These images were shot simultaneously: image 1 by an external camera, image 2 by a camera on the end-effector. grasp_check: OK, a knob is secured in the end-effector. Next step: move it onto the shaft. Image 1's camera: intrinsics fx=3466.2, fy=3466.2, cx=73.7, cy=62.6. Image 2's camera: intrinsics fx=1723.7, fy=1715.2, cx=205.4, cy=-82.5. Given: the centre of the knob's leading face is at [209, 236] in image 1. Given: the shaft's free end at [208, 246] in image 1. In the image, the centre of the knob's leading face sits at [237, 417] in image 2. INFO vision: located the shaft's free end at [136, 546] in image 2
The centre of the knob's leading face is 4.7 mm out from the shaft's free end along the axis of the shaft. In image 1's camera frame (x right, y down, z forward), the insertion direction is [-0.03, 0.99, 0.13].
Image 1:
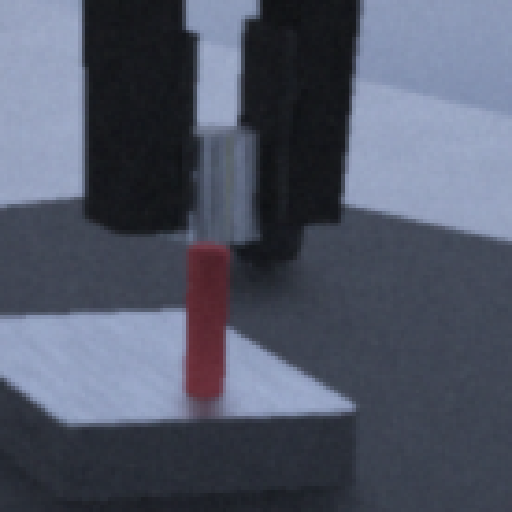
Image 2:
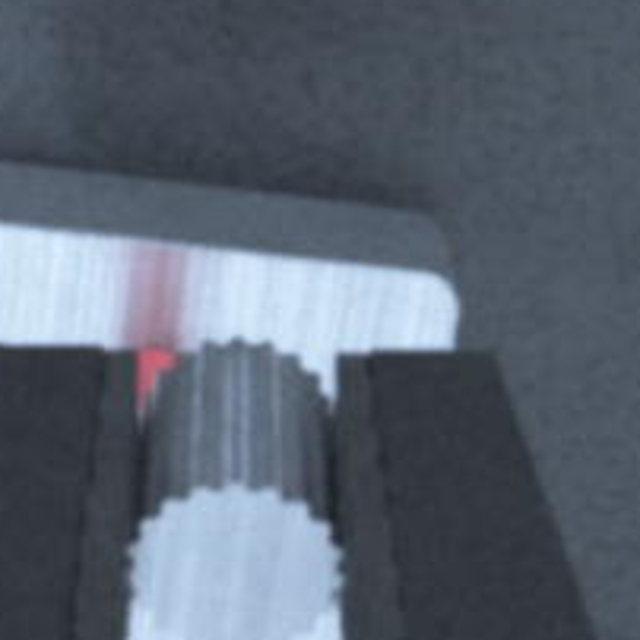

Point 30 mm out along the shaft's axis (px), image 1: [214, 56]
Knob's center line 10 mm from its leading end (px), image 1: [211, 171]
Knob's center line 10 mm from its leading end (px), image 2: [235, 508]
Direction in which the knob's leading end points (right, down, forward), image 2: [0.03, -0.36, 0.93]
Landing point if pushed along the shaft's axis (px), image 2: [237, 380]
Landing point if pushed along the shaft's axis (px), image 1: [208, 267]
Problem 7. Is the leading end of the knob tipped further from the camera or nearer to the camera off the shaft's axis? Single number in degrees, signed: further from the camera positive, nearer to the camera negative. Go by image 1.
-2
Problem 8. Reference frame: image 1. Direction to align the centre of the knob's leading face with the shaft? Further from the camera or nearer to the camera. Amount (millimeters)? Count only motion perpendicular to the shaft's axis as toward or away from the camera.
18 mm further
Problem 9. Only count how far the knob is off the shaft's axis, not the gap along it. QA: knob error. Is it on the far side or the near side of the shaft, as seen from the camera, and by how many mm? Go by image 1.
Near side, 18 mm
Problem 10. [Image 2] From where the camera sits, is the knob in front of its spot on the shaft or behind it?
in front
